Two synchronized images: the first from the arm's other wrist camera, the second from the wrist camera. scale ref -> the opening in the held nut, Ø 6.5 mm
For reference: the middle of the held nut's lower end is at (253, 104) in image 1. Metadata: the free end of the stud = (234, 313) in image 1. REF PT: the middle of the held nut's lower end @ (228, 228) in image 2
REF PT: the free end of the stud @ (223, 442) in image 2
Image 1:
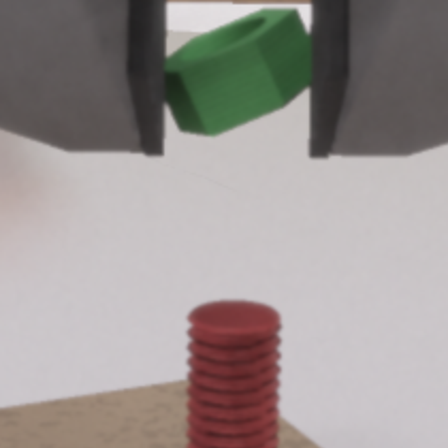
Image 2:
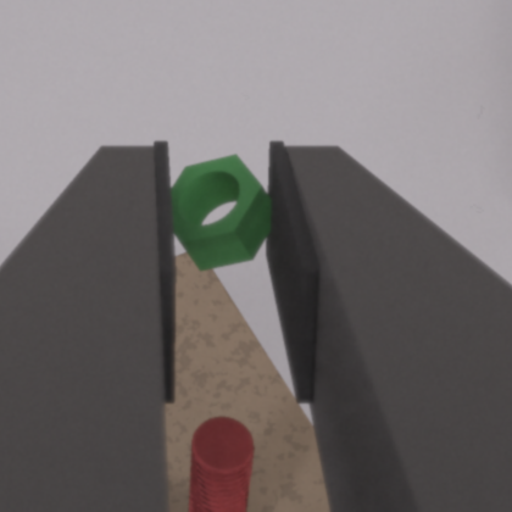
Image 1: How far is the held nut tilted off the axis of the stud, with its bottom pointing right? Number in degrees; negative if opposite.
25
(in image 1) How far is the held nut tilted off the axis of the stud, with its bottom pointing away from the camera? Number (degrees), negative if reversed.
0
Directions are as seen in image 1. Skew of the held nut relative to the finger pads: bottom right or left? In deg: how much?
Right, 25 degrees
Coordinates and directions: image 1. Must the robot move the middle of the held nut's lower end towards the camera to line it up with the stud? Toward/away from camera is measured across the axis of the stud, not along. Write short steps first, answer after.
Image 1: bottom at (253, 104), stud at (234, 313)
Image 2: bottom at (228, 228), stud at (223, 442)
Let g be the gap along the axis, d the offset away from image 1's camera, and s the offset to the right in image 1
s ≈ 1.0 mm
In image 1 it looks 14.4 mm out along the axis: 0.94 g + 0.33 d = 14.4
In image 2 it looks 20.4 mm out along the axis: 0.51 g + 0.86 d + 0.11 s = 20.4
Solving: g = 8.9 mm, d = 18.3 mm
Answer: Yes
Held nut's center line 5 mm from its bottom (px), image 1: (223, 39)
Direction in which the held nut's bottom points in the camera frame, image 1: [0.41, 0.88, 0.23]
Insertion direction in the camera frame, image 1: [-0.02, 0.97, 0.25]
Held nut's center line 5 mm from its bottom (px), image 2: (209, 198)
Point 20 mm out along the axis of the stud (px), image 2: (234, 316)
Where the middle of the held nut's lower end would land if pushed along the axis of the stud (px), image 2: (224, 281)
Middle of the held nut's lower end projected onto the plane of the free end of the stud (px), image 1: (251, 226)
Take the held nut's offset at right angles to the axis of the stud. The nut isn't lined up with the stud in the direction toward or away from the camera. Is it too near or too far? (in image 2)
Too far
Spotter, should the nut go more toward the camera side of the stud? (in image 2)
Yes
